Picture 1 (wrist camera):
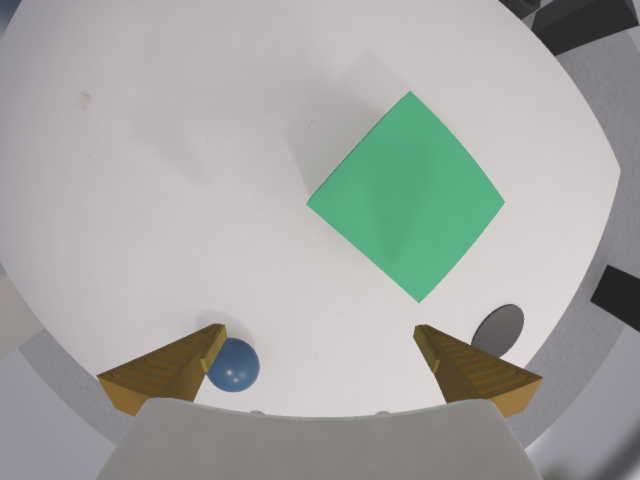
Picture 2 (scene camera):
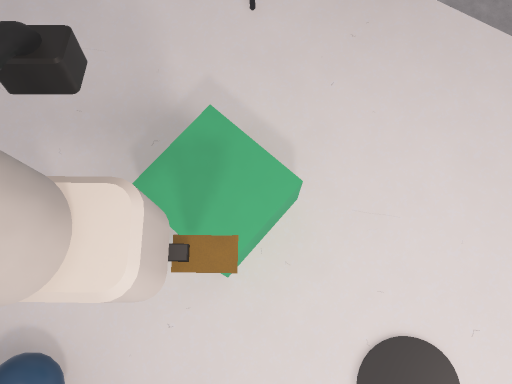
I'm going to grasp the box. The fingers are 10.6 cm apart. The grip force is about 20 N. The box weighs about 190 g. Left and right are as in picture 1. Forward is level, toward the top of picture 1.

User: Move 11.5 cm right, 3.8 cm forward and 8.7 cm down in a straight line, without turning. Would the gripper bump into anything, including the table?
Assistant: Yes
